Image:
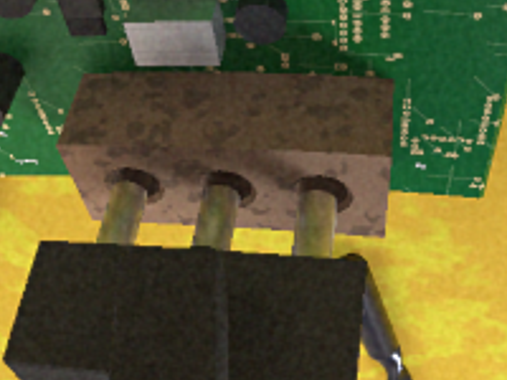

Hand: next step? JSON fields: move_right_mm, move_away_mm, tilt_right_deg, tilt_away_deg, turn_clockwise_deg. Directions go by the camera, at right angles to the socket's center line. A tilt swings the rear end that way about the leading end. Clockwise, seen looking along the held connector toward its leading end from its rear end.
{"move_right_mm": 0.3, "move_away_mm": 0.3, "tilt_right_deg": 0, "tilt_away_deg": 0, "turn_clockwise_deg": 0}
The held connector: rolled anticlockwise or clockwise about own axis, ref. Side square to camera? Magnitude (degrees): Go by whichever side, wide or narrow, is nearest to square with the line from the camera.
15° anticlockwise
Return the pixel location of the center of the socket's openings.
(225, 190)
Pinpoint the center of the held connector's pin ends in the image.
(221, 196)
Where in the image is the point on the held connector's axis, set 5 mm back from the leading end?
(214, 229)
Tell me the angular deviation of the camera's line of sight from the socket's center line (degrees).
54
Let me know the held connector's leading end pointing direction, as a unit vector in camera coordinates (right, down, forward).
[0.17, -0.89, 0.43]
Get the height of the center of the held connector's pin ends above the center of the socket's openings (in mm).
1.2
